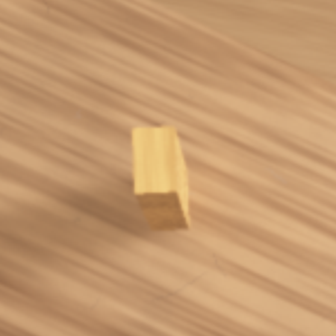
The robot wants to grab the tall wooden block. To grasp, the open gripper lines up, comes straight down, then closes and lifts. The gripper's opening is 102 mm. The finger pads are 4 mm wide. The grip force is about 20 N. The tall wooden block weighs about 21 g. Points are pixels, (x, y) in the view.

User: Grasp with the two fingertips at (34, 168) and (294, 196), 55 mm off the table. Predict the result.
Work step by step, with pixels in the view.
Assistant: Way in: clear.
The fingers overlap it by 36 mm from their tips.
Width at the pads: 17 mm
Once gripped, the pads press on it head-on.
Weight: about 21 g
Center of mass: (162, 181), 2 mm horizontally from the middle of where it's gripped
The pads can hold that.
Answer: It's held firmly, and lifts cleanly.
